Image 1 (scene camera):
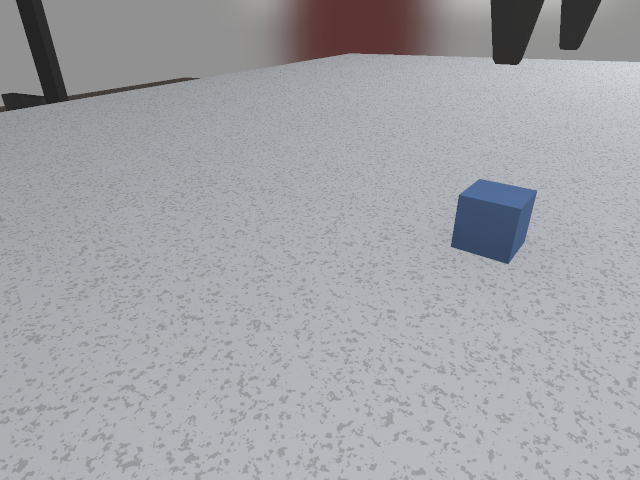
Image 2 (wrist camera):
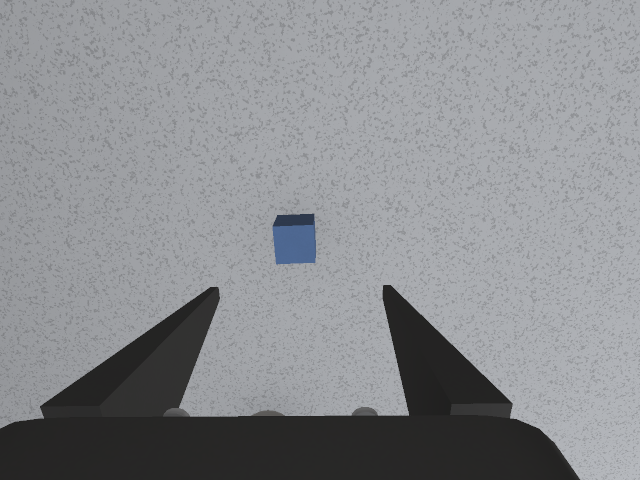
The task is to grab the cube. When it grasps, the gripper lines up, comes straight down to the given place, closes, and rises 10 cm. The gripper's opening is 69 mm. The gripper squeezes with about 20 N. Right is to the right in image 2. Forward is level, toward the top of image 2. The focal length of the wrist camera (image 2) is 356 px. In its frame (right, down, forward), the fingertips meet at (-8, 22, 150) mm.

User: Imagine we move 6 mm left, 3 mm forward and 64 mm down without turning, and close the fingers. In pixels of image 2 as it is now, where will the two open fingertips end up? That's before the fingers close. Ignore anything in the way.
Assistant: (238, 236) and (355, 234)

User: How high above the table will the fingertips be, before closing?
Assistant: 5 mm

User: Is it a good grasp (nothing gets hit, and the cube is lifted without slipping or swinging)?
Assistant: Yes

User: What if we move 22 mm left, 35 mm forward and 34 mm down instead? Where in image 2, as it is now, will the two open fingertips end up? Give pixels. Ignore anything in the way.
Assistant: (185, 193) and (329, 191)

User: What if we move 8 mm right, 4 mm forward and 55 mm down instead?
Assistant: (259, 239) and (381, 238)

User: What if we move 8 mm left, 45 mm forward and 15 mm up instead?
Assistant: (171, 195) and (374, 192)
